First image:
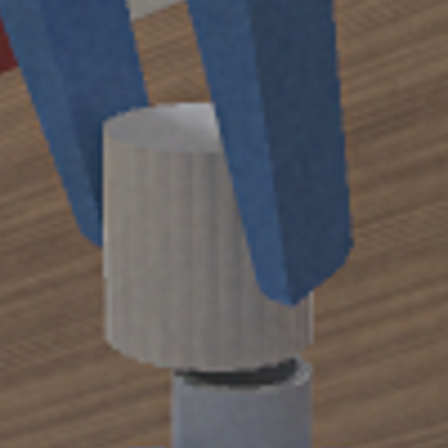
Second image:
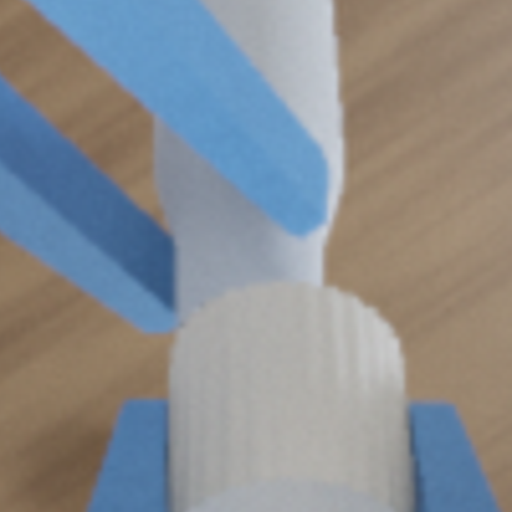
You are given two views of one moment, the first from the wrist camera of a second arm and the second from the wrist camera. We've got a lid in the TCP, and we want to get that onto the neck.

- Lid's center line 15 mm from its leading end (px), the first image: (208, 183)
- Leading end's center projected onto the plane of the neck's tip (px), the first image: (209, 361)
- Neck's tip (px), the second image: (250, 350)
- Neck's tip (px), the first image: (241, 365)
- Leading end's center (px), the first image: (209, 333)
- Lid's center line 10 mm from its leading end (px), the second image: (288, 456)
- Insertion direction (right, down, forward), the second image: [0.05, -0.51, 0.86]
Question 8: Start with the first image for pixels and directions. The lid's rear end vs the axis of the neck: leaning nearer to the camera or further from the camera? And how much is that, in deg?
0 degrees
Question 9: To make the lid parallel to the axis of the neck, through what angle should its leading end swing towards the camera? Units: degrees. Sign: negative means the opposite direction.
0
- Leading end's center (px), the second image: (285, 364)
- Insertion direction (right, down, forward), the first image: [0.01, 0.99, 0.12]
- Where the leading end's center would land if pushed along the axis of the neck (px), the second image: (284, 340)
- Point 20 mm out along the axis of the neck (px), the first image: (240, 164)
